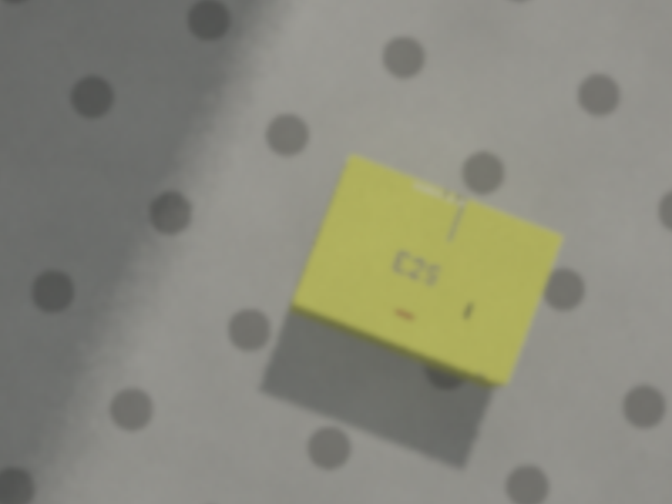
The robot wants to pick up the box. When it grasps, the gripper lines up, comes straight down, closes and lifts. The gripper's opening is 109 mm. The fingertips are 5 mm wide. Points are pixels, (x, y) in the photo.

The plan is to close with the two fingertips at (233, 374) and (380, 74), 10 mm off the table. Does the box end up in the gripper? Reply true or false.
false
